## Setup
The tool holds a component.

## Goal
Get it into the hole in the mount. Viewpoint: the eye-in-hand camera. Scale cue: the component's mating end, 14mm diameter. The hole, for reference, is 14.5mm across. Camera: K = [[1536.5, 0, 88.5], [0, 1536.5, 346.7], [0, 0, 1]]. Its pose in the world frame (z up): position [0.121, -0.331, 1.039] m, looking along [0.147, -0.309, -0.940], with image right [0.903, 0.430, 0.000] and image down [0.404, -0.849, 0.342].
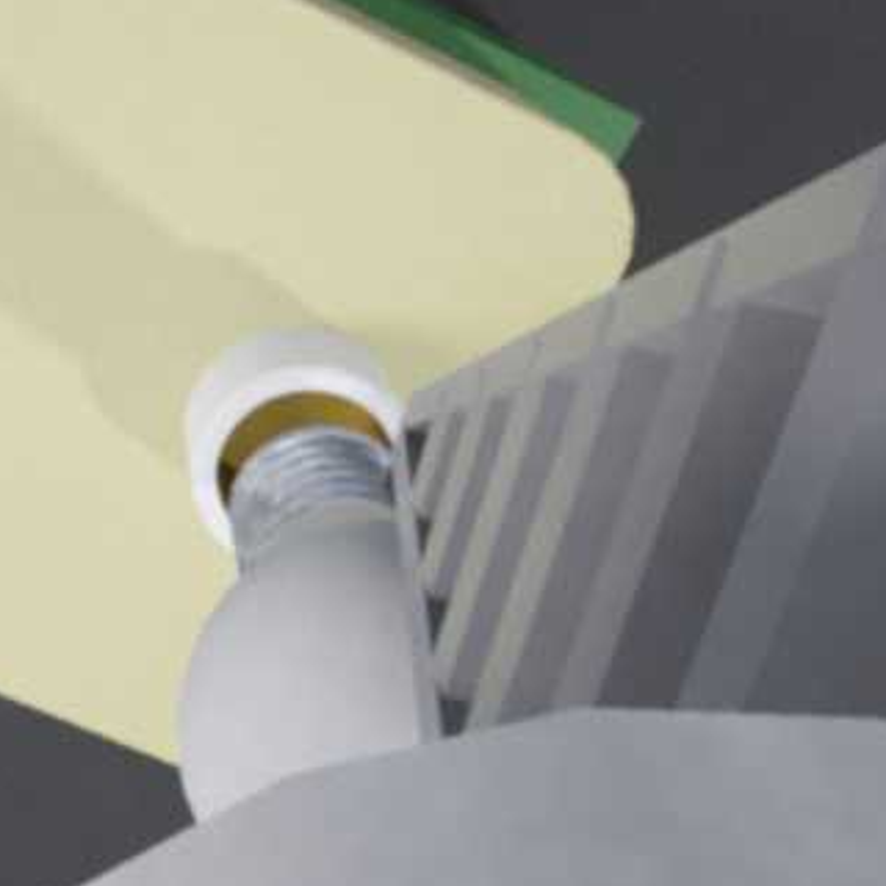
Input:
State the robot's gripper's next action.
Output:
It's lined up and straight, so slide it straight in.
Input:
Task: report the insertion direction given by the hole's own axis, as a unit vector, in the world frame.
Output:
[0.00, 0.00, -1.00]
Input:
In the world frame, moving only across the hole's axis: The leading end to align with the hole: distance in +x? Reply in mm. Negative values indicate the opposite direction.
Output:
0.0
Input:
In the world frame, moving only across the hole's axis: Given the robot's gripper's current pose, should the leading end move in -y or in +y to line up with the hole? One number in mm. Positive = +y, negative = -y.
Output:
-0.2
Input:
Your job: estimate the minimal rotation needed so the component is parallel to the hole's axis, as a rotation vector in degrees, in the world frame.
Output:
[0, 0, 0]
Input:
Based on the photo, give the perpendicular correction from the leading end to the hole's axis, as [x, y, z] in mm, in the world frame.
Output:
[0.0, -0.2, 0.0]
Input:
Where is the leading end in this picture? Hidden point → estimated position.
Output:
(318, 506)
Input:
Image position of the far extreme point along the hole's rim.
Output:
(330, 551)
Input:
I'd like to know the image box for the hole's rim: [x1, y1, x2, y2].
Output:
[215, 389, 396, 555]
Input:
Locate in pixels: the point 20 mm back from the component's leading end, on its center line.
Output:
(362, 645)
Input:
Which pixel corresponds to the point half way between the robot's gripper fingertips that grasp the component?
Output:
(386, 668)
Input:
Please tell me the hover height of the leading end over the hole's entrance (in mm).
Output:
6.3 mm
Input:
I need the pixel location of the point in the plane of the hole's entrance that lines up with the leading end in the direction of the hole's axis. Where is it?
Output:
(307, 471)
